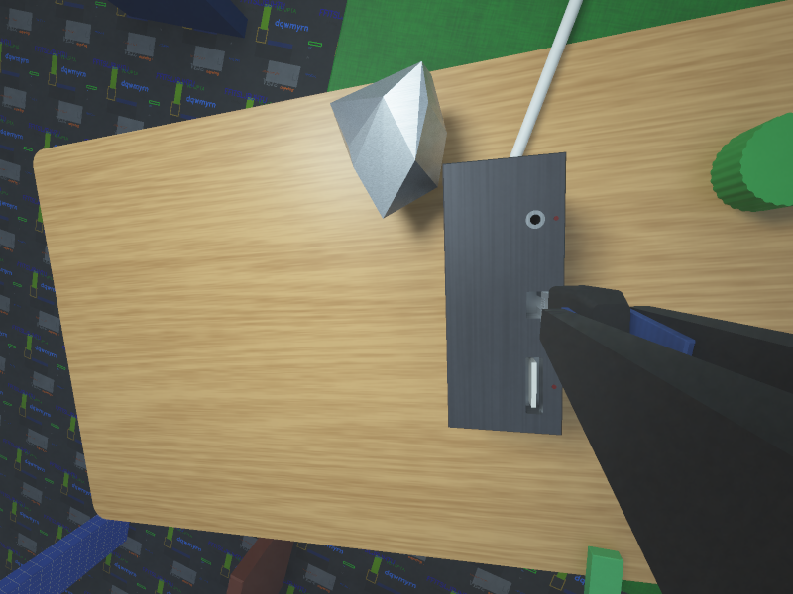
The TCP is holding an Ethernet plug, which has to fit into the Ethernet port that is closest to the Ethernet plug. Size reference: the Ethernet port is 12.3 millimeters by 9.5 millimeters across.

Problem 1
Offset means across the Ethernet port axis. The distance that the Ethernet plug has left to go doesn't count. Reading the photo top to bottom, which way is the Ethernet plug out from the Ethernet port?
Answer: Toward the top
